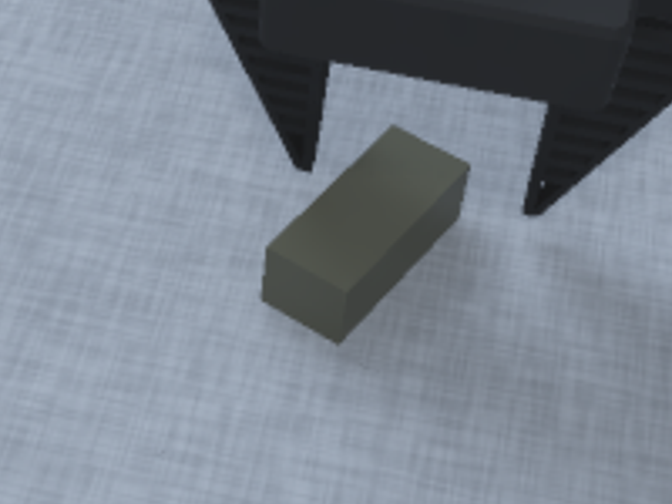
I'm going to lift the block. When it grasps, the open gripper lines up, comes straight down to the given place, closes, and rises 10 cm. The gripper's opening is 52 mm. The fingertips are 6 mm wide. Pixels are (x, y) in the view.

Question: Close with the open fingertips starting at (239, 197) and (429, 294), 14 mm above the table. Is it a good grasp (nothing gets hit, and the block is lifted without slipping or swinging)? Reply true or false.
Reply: true
